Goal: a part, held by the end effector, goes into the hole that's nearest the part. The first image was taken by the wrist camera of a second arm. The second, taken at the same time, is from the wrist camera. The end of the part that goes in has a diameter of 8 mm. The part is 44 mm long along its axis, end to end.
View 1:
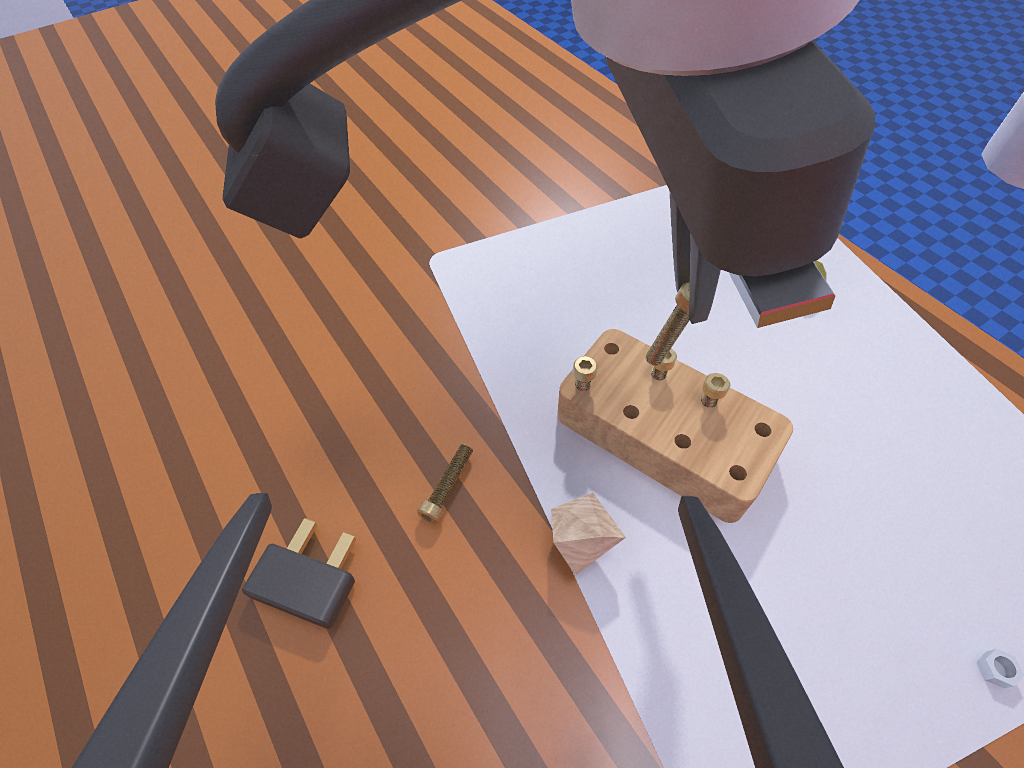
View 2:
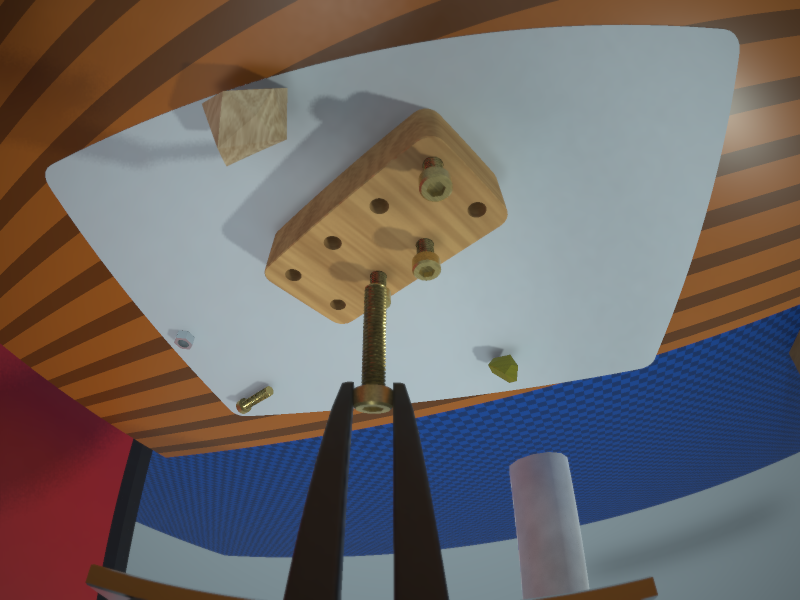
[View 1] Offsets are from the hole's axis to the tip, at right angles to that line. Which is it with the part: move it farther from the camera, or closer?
Move it closer to the camera, 1.6 mm.
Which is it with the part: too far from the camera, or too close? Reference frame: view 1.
Too far from the camera, 1.6 mm.
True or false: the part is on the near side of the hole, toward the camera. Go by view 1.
False
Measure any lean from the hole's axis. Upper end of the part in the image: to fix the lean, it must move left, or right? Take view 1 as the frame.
left
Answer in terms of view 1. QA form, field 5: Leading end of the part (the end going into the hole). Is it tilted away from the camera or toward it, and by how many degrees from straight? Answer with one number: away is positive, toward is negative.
-7°
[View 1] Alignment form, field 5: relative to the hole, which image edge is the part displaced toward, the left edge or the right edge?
Right edge
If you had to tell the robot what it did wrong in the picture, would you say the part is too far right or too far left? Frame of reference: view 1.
I'd say it's too far right.
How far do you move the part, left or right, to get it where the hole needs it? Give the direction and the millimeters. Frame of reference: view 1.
3.2 mm left
